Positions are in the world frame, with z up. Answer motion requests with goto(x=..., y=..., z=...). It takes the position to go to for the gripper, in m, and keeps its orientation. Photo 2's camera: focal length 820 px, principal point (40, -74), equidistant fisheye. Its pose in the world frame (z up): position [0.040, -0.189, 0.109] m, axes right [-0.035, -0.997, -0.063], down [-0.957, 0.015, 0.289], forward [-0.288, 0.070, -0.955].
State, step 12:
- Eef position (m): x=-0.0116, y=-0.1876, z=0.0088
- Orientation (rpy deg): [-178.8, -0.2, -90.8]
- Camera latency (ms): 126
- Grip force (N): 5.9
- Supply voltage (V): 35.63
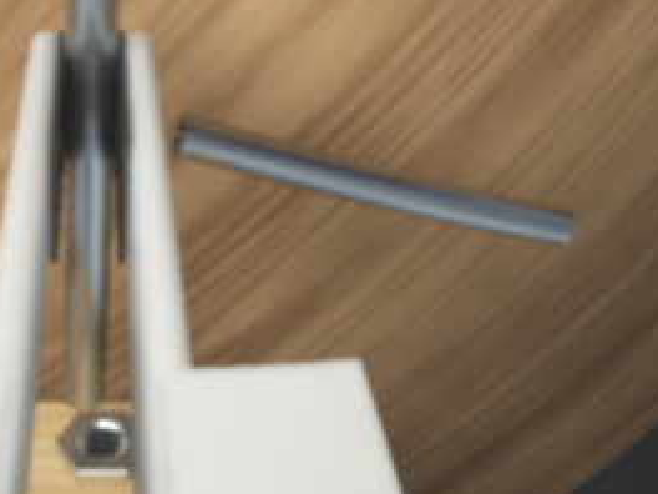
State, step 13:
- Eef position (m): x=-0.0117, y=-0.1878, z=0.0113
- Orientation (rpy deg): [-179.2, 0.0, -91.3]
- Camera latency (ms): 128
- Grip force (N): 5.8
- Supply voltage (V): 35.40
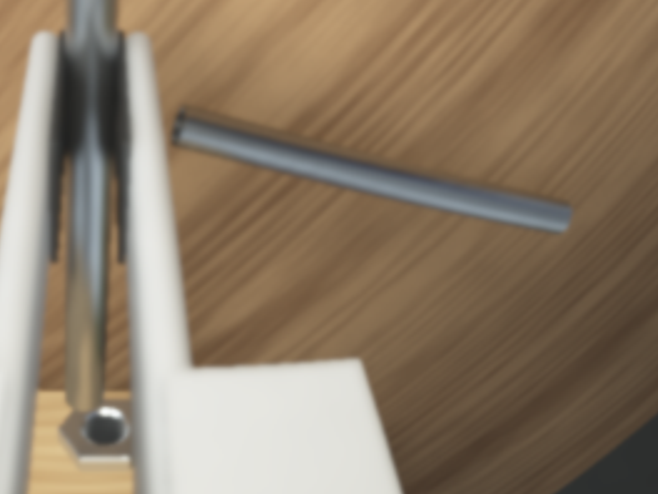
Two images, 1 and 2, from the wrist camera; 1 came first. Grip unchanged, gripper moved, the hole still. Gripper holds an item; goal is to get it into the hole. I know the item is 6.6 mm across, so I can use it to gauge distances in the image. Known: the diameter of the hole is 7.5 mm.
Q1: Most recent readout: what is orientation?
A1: [-179.2, 0.0, -91.3]

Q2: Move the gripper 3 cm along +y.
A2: goto(x=-0.0117, y=-0.1578, z=0.0113)

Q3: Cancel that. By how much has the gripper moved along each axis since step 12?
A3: x=-0.0001, y=-0.0002, z=0.0025
